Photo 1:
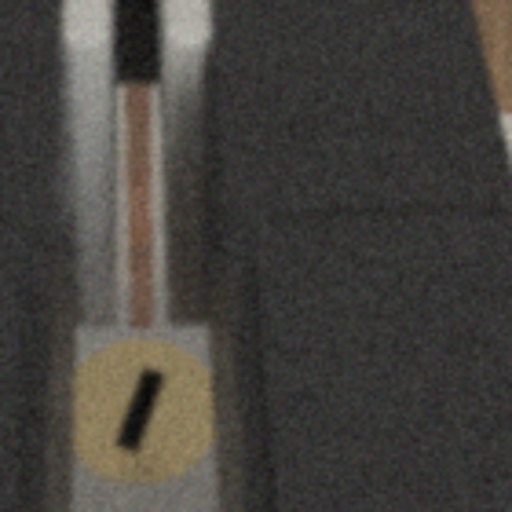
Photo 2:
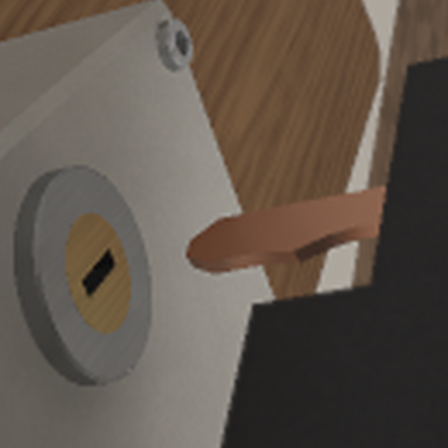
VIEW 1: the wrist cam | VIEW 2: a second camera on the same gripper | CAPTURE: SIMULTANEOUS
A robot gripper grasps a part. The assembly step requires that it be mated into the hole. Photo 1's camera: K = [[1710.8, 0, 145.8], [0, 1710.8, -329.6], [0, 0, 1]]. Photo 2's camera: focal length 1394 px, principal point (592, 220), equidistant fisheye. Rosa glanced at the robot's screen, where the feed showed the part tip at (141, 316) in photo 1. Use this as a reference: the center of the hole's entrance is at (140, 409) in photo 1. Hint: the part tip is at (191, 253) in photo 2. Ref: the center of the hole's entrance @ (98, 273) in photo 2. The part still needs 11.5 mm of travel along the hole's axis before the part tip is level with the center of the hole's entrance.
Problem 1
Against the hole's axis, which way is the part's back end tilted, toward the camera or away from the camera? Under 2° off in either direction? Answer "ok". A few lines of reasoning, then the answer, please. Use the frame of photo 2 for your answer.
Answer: If it were straight, the part would be seen about 63° from end-on
It's seen about 63° from end-on
Its back end leans 63 - 63 = 0°
Answer: ok
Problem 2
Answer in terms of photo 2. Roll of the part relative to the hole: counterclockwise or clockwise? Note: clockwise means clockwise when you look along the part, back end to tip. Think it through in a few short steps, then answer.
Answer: Across its tip, its midline runs from (187, 248) to (195, 259)
Matched to the hole, that would run from (188, 246) to (194, 261)
So it's rolled about 19° counterclockwise
Answer: Counterclockwise
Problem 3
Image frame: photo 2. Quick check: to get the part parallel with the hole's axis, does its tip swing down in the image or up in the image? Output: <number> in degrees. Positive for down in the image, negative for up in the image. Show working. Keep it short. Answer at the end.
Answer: Tip at (191, 253)
20 mm back along its center line: (364, 221)
If it were straight, that would be at (364, 221)
The difference has a component of 0.0 px down in the image
At about 9.93 px/mm, that's 0.0 / 9.93 = 0.0 mm
Its back end leans asin(0.0 / 20) = 0° that way
Answer: 0
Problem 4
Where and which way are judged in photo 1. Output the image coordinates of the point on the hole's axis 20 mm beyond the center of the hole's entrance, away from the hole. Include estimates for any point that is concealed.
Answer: (137, 251)
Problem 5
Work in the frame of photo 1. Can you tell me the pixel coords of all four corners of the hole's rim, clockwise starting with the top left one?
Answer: (142, 366), (167, 373), (138, 453), (112, 446)
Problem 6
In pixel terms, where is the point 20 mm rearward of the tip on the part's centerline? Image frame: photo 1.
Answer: (138, 143)
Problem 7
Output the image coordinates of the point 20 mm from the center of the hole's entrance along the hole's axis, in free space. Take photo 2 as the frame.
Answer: (260, 242)
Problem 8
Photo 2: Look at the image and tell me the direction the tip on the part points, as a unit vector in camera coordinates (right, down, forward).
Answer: [-0.97, 0.17, 0.19]
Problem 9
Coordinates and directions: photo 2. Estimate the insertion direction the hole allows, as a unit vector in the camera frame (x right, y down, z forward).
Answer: [-0.97, 0.17, 0.19]
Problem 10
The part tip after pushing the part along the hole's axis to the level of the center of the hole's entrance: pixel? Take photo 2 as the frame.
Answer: (101, 271)
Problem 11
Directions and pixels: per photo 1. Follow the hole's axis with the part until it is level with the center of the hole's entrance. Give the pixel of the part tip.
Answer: (143, 403)
